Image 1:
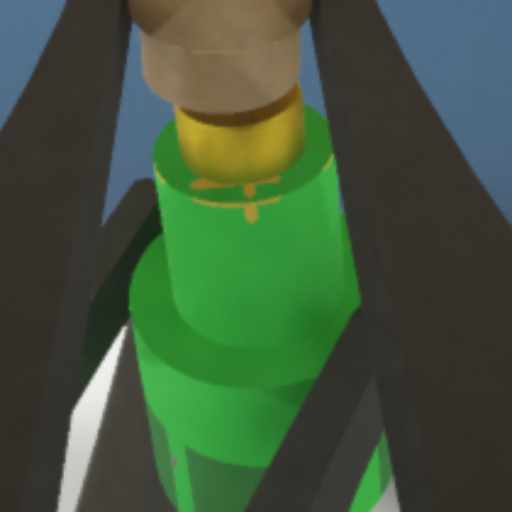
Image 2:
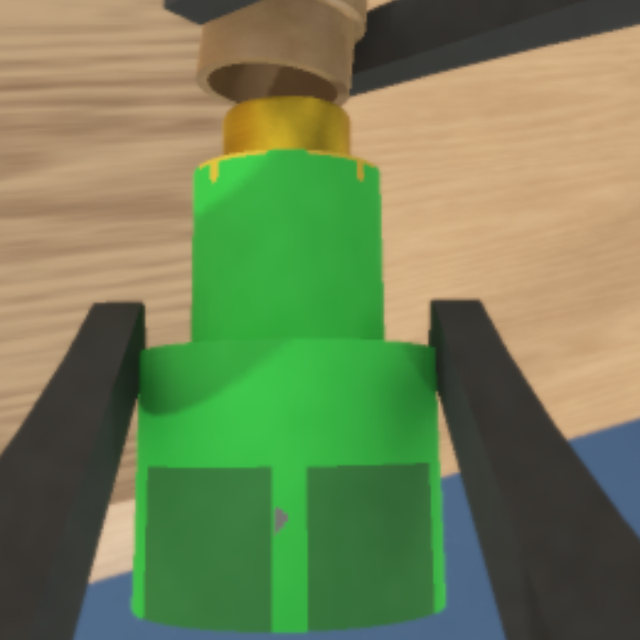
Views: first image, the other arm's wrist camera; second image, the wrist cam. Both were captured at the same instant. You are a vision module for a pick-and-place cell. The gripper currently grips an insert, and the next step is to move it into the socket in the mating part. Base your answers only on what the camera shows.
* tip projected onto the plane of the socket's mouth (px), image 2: [289, 91]
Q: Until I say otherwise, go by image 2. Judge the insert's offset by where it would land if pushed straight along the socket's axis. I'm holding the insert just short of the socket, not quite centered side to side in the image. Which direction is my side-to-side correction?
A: Leftward.
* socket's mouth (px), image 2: [272, 88]
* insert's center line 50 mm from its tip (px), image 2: [288, 452]
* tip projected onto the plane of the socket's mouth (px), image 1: [237, 69]
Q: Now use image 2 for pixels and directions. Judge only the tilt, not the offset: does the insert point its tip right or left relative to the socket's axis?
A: left
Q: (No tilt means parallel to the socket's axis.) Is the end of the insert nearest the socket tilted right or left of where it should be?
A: left
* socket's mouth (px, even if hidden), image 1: [221, 63]
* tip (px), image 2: [286, 116]
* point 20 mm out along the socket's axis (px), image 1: [223, 168]
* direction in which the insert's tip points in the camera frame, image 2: [-0.01, -0.97, 0.24]
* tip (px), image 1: [237, 91]
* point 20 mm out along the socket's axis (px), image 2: [258, 214]
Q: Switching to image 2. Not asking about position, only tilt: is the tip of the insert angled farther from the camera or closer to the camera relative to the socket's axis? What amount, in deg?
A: closer, 0.5°
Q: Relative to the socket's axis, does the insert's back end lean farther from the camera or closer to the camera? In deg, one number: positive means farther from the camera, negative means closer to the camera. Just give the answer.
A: +0.5
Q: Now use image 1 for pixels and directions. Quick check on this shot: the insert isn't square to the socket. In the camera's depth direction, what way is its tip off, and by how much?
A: Away from the camera, 3.9°
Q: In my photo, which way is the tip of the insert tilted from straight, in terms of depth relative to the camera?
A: Away from the camera
